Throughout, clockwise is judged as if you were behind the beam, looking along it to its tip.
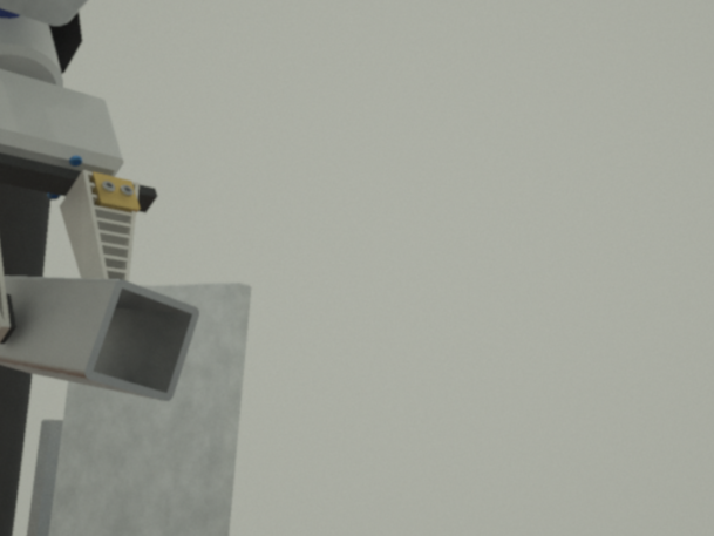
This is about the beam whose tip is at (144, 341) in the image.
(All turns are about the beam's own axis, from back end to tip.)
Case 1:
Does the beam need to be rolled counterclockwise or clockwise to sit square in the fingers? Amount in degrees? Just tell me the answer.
clockwise, 11°
